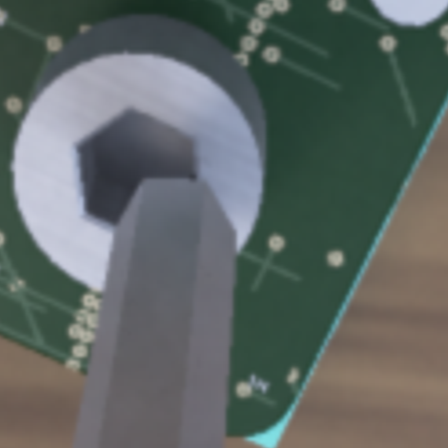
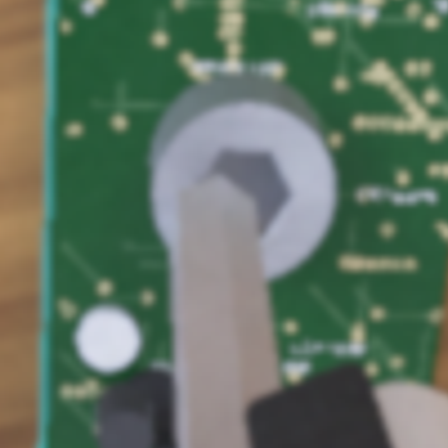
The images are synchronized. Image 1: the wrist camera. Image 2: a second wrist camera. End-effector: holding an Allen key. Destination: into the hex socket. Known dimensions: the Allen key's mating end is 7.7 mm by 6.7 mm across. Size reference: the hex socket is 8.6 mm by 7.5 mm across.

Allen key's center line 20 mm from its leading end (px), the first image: [162, 335]
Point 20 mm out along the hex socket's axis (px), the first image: [114, 278]
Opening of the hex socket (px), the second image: [243, 195]
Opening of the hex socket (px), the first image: [137, 178]
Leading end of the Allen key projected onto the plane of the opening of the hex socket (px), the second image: [208, 193]
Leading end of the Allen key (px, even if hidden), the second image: [212, 216]
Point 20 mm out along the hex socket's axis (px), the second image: [258, 275]
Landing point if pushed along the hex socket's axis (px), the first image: [181, 200]
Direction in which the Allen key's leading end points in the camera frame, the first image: [-0.05, -0.49, 0.87]
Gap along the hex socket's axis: 6 mm
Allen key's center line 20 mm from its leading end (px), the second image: [219, 305]
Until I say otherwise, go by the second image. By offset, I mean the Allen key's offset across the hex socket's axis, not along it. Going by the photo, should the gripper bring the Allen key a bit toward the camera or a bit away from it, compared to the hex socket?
A bit away from the camera, 1 mm.
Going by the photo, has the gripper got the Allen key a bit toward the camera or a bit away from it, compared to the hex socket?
A bit toward the camera, 1 mm.
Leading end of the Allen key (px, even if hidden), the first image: [176, 229]
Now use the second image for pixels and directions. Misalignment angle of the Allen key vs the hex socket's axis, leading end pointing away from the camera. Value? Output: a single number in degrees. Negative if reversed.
-1
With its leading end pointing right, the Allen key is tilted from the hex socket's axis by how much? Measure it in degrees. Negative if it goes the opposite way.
1
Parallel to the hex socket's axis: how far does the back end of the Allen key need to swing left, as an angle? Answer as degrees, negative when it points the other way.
-1
